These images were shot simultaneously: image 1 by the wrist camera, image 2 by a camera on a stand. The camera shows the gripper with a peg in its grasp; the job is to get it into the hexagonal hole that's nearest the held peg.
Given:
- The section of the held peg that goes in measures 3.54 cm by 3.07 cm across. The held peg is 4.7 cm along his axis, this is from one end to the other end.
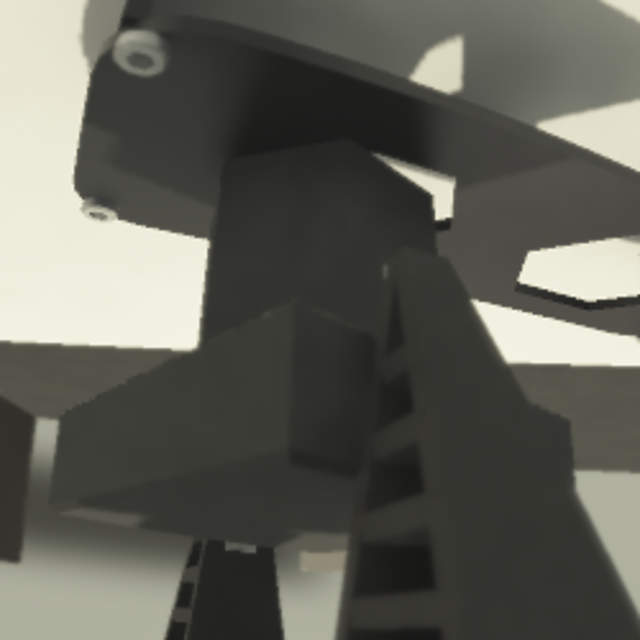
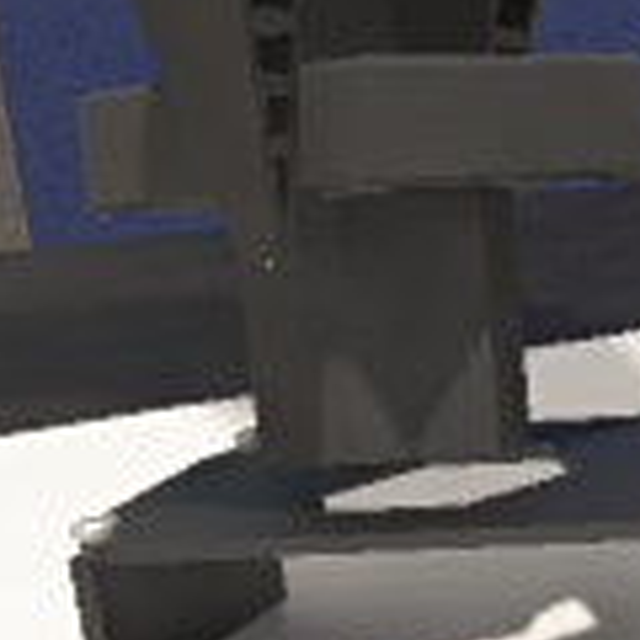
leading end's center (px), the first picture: (317, 210)
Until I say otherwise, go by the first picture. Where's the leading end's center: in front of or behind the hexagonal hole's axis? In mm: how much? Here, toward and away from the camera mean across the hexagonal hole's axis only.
2.3 mm in front
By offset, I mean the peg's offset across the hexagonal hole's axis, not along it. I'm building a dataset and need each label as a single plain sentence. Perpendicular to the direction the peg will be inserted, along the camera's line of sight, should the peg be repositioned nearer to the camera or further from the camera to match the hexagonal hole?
It should be repositioned further from the camera.
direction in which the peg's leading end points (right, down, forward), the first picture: [0.00, -0.91, 0.41]
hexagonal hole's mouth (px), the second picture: (443, 476)
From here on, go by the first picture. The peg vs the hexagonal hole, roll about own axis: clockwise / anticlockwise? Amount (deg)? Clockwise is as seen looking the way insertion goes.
21° clockwise
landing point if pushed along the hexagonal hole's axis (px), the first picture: (319, 193)
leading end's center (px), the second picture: (398, 454)
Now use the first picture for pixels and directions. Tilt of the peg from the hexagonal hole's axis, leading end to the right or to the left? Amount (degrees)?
3° left
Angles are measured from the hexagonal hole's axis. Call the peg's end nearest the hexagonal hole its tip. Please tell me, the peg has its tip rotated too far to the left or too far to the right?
Too far to the left.
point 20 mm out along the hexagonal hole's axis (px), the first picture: (343, 325)
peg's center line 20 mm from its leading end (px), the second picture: (383, 293)
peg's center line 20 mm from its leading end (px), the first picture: (313, 331)
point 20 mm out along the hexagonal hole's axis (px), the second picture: (419, 317)
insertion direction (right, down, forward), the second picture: [0.12, 0.93, 0.35]
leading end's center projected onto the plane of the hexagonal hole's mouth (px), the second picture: (401, 477)
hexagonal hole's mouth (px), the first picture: (353, 202)
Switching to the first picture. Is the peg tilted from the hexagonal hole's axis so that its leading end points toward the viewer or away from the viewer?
away
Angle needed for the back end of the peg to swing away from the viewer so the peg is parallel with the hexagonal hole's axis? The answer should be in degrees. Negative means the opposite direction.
9
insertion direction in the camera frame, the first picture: [0.07, -0.96, 0.27]
